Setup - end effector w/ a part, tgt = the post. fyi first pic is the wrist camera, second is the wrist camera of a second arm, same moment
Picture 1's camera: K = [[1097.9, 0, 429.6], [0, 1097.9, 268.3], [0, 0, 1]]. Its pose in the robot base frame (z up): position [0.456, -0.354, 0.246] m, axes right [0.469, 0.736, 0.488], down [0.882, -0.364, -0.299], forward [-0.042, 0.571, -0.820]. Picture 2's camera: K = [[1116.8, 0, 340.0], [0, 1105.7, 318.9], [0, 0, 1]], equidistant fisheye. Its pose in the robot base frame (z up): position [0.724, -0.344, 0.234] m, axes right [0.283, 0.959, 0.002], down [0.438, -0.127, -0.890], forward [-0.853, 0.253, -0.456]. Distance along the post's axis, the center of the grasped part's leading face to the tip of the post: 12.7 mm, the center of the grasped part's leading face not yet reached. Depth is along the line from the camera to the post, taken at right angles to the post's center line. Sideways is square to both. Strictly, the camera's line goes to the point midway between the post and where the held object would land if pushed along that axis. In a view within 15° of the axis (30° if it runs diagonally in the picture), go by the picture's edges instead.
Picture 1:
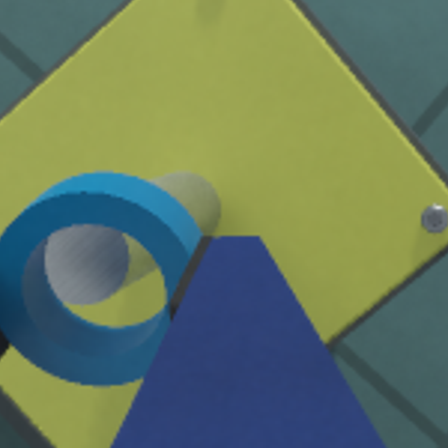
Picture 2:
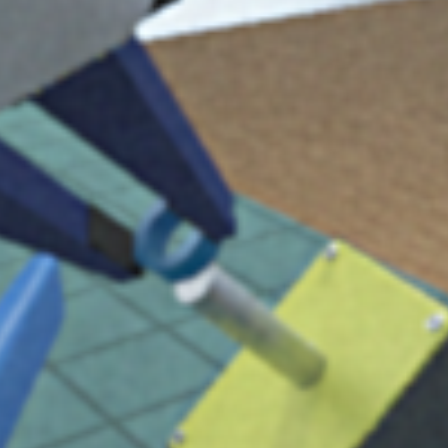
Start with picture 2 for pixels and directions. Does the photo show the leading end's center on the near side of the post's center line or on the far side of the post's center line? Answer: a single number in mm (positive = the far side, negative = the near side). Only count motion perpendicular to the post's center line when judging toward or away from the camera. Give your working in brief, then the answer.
Picture 2: leading end at [189, 244], post at [194, 280]
Picture 1: leading end at [112, 265], post at [79, 255]
Let g be the gap along the axis, d the offset away from picture 2's camera, and s the offset downward in picture 2
s ≈ -7.4 mm
In picture 2 it looks 7.7 mm out along the axis: 0.83 g + 0.55 d + 0.01 s = 7.7
In picture 1 it looks 2.9 mm across the axis (down is positive): -0.96 d + 0.29 s = 2.9
Solving: g = 12.8 mm, d = -5.3 mm
Answer: -5.3
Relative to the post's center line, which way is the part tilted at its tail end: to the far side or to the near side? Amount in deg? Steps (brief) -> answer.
If it were straight, the part would be seen about 58° from end-on
It's seen about 48° from end-on
Its tail end leans 58 - 48 = 10° to the near side, so its leading end points to the far side
Answer: Near side, 10°
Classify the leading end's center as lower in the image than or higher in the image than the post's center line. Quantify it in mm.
Higher, 7.4 mm
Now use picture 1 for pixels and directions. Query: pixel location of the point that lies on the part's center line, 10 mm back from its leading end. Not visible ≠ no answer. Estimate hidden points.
[94, 292]
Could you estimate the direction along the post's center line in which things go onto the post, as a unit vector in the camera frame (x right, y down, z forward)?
[0.04, -0.17, 0.98]
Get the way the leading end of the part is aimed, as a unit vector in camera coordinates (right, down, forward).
[-0.05, -0.33, 0.94]
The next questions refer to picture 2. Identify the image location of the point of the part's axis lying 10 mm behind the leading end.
[168, 229]
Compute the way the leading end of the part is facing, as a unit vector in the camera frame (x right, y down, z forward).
[0.49, 0.39, 0.78]
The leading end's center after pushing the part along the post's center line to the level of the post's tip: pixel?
[218, 267]
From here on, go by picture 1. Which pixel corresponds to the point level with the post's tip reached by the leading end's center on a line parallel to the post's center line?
[141, 250]
